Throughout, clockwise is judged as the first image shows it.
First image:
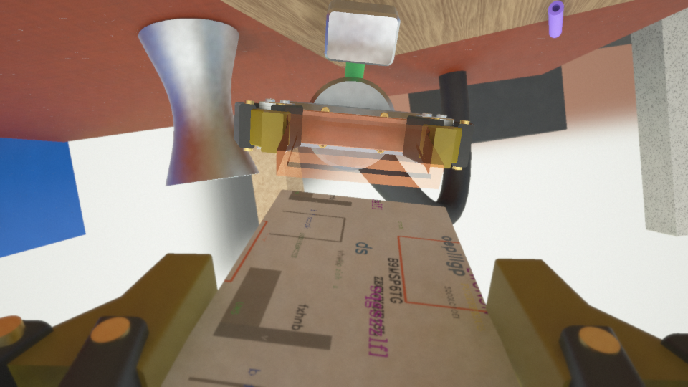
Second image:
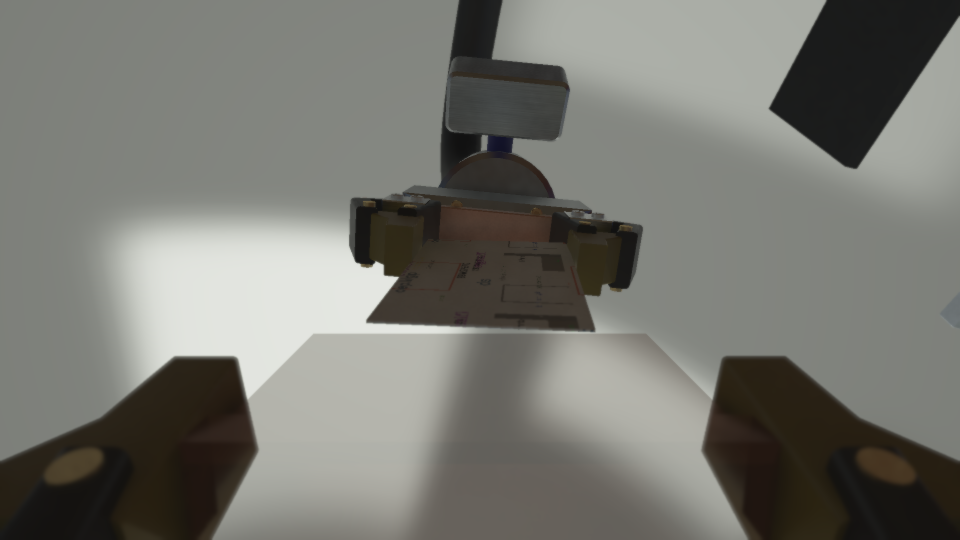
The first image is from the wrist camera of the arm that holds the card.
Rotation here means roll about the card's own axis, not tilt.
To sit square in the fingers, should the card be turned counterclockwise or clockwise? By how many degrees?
Counterclockwise, 5°
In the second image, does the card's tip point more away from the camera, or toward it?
Toward
